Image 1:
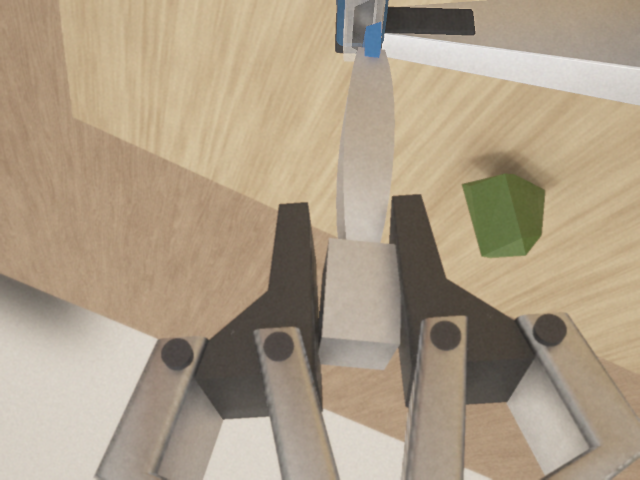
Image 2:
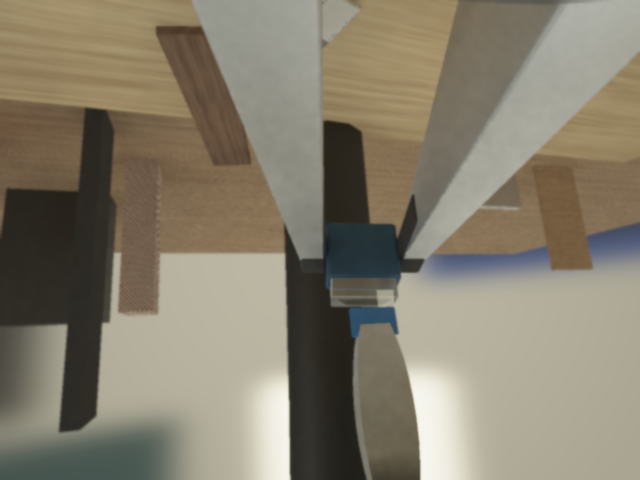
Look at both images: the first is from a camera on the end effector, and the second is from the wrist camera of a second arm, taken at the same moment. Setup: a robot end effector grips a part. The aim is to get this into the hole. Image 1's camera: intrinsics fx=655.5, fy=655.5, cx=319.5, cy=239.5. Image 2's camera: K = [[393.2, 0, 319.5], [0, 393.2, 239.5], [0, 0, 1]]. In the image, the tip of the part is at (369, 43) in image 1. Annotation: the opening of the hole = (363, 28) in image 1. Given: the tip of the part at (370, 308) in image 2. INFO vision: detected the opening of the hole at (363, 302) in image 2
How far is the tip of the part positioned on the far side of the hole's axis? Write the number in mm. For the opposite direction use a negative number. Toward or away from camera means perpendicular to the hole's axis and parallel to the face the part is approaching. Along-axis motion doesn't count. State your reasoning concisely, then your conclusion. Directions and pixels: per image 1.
Image 1: leading end at (369, 43), hole at (363, 28)
Image 2: leading end at (370, 308), hole at (363, 302)
Let g be the gap along the axis, d the offset away from image 1's camera, and s the offset to the right in image 1
s ≈ 1.1 mm
In image 1 it looks 3.2 mm out along the axis: 0.66 g + 0.75 d = 3.2
In image 2 it looks 2.0 mm out along the axis: 0.93 g + 0.01 d - 0.38 s = 2.0
Solving: g = 2.6 mm, d = 2.0 mm
Answer: 2.0
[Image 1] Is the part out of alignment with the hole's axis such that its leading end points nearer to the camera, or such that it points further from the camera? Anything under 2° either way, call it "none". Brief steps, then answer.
Leading end at (369, 43)
50 mm back along its center line: (359, 254)
If it were straight, that would be at (378, 245)
The difference has a component of 9.1 px further from the camera
At about 2.79 px/mm, that's 9.1 / 2.79 = 3.3 mm
Its rear end leans asin(3.3 / 50) = 4° that way, so its leading end points nearer to the camera
Answer: nearer
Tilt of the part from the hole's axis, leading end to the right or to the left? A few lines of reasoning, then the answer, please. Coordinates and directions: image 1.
Leading end at (369, 43)
50 mm back along its center line: (359, 254)
If it were straight, that would be at (378, 245)
The difference has a component of 19.7 px to the left
At about 5.65 px/mm, that's 19.7 / 5.65 = 3.5 mm
Its rear end leans asin(3.5 / 50) = 4° that way, so its leading end points to the right
Answer: right
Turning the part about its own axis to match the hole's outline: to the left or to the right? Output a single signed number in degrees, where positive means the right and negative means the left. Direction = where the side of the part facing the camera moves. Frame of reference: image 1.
-4
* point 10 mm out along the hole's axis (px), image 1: (365, 61)
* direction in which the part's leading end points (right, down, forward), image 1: [0.07, -0.89, 0.45]
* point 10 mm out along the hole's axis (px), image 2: (365, 334)
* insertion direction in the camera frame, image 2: [0.01, -0.86, 0.52]
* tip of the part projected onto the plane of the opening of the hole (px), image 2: (370, 300)
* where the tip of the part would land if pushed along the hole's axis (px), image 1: (369, 34)
